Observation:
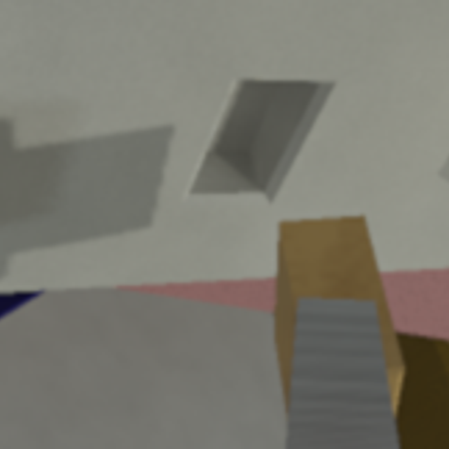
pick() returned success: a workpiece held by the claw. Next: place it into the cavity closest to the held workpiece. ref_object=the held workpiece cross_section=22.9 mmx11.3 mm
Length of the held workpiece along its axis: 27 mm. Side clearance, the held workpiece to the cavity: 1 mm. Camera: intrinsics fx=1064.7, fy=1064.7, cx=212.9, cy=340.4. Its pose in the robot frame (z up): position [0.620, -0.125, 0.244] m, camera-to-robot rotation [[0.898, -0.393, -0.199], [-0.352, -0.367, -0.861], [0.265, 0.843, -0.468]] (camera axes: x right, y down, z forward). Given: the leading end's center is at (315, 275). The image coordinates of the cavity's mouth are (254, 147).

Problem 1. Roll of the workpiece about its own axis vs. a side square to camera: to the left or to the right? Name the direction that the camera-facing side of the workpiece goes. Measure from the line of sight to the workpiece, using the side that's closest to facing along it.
right

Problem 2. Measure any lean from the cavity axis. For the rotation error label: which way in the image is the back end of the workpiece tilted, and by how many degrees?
Left, 7°

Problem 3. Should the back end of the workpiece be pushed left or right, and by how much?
Right, 7°

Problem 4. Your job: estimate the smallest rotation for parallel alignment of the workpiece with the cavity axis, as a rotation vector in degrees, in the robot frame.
[14, 5, 0]

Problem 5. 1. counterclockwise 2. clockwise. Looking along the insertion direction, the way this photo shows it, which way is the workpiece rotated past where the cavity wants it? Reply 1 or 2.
1

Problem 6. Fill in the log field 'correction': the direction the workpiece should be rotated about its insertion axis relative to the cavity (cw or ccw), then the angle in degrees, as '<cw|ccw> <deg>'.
cw 17

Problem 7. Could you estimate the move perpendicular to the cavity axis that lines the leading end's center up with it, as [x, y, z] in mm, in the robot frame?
[-1.8, 0.3, 0.0]

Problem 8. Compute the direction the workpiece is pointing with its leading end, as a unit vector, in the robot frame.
[0.09, -0.24, -0.97]

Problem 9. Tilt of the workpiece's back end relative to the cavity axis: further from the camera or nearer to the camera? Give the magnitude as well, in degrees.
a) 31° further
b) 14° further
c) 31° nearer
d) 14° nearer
d

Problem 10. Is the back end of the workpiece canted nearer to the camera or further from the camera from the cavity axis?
nearer

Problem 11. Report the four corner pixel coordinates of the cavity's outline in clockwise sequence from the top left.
(240, 86), (324, 88), (266, 199), (190, 201)

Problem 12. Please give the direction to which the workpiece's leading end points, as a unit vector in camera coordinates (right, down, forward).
[-0.09, -0.76, 0.64]

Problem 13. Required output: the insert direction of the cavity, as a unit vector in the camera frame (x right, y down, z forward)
[-0.27, -0.84, 0.47]

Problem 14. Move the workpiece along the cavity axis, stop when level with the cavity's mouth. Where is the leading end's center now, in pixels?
(265, 143)
